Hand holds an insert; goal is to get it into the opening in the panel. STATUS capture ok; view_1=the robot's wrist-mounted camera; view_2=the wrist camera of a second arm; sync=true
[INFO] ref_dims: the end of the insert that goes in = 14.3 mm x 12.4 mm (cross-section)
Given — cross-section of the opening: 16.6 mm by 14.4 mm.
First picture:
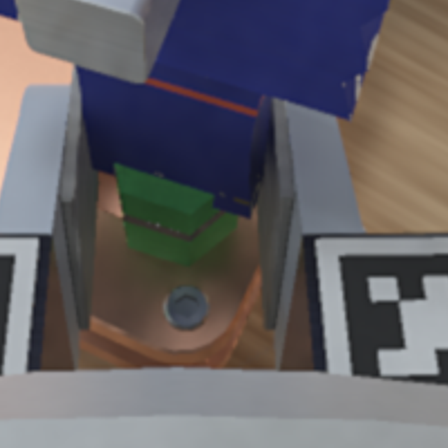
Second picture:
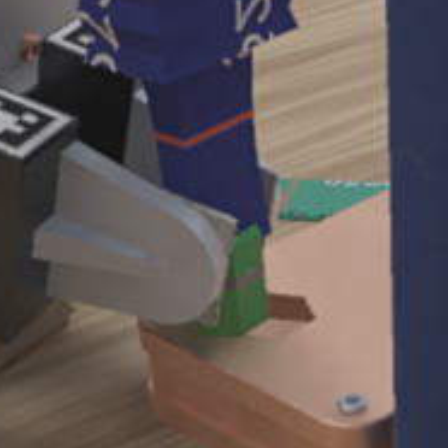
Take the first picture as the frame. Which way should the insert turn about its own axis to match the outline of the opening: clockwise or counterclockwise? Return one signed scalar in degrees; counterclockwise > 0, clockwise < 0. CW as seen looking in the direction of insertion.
-6.2
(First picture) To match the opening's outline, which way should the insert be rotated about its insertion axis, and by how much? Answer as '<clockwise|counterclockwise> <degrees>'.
clockwise 6.2
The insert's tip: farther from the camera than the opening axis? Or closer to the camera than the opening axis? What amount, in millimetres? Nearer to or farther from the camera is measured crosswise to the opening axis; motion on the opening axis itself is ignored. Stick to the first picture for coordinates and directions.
6.2 mm closer
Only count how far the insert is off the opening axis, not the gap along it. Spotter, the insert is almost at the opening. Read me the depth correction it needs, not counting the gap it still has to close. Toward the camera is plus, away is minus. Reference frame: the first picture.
-6.2 mm
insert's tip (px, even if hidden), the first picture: [176, 210]
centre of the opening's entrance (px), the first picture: [145, 162]
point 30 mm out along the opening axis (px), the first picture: [136, 26]
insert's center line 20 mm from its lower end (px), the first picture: [176, 134]
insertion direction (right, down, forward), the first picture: [-0.01, 0.41, 0.91]
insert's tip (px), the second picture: [229, 319]
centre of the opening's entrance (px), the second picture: [269, 314]
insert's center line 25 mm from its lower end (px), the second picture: [212, 185]
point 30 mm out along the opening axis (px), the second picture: [253, 152]
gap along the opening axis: 0.2 mm
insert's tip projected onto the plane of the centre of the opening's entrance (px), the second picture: [229, 319]
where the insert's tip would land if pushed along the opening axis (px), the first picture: [176, 211]
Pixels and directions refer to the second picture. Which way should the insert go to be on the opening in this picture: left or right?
right
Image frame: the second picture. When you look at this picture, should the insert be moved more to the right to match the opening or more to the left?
right
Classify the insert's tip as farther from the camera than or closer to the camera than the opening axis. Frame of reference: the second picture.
closer
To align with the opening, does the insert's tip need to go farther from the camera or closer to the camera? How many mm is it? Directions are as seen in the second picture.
0.7 mm farther
